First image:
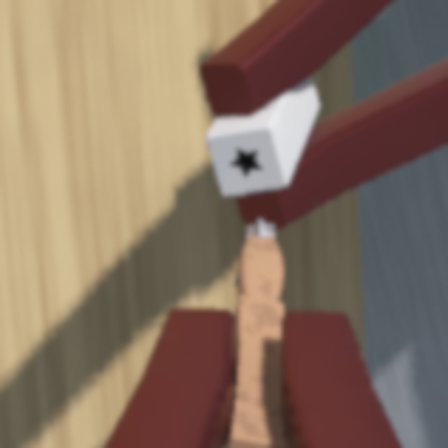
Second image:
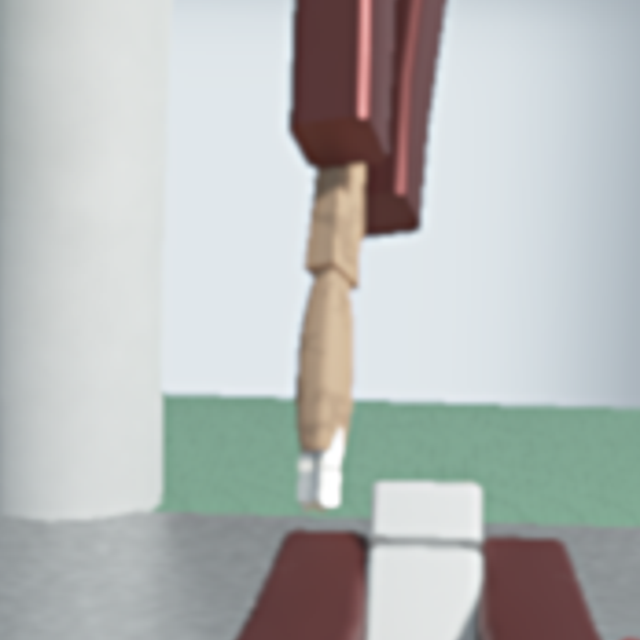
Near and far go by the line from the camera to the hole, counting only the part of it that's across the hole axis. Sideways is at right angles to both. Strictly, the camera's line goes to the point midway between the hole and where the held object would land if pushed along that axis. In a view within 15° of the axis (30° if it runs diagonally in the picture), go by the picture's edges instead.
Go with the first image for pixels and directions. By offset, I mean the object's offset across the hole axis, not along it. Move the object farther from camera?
No
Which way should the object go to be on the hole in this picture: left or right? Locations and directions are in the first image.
left
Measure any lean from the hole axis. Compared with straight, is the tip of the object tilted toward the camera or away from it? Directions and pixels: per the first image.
The tip is tilted 6° away from the camera.
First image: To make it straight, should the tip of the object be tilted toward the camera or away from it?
The tip should be tilted 6° toward the camera.
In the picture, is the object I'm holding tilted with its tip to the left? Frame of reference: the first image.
Yes
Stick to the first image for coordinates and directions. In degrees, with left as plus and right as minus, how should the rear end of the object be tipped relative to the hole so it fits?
+8°
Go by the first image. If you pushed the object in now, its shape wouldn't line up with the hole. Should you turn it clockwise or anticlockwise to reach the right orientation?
Turn it anticlockwise.
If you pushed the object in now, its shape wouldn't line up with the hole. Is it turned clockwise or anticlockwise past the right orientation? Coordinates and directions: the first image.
It's turned clockwise past it.
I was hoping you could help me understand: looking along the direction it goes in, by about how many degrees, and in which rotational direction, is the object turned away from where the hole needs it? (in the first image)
27° clockwise
